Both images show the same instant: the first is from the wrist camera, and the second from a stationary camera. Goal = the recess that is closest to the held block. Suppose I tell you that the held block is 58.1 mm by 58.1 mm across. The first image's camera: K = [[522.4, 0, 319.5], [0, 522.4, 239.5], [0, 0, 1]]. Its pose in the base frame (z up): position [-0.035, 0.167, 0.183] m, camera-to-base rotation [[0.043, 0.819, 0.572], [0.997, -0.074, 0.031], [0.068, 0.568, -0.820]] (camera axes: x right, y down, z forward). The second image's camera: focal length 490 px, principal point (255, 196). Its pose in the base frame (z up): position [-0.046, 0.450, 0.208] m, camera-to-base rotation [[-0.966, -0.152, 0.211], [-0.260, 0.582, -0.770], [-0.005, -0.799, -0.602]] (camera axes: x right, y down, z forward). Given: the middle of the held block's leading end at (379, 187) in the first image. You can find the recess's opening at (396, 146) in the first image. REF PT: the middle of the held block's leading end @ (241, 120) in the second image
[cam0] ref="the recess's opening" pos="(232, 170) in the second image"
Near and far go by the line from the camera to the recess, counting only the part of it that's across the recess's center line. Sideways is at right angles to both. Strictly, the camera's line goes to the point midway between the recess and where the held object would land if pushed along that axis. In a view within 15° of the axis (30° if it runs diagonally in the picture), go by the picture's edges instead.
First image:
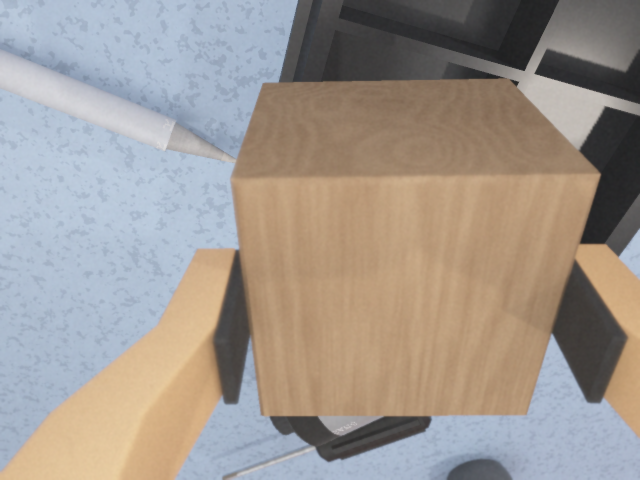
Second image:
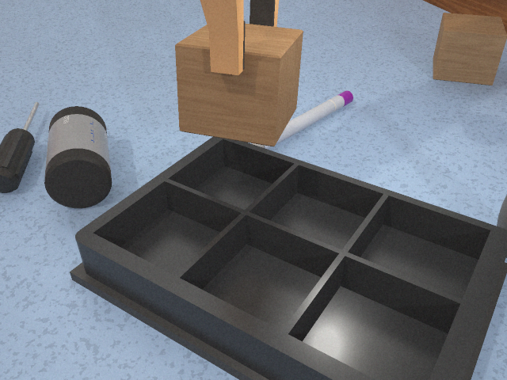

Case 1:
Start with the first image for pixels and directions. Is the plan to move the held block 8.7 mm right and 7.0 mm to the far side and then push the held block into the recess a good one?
No. Swing the held block's rear end 3.8° right and 2.8° to the far side, pivoting on its leading end. Roll it 16.8° clockwise, as seen from its rear end. Then make that move, and guide it straight in.
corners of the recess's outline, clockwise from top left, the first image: (335, 30), (519, 81), (443, 236), (286, 204)
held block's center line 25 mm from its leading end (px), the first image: (388, 238)
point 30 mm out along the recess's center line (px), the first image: (416, 192)
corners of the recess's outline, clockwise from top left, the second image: (168, 178), (222, 139), (294, 163), (244, 209)
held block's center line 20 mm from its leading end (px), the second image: (241, 89)
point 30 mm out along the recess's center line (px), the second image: (230, 130)
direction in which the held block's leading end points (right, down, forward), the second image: [-0.04, 0.84, 0.54]
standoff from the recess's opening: 31.9 mm
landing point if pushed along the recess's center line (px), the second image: (242, 162)
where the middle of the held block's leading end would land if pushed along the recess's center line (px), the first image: (363, 139)

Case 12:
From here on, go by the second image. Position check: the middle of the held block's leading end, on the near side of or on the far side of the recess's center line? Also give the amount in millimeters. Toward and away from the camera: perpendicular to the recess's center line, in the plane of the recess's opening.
far side, 9.1 mm

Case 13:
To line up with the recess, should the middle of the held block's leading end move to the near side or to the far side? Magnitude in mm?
near side, 9.1 mm
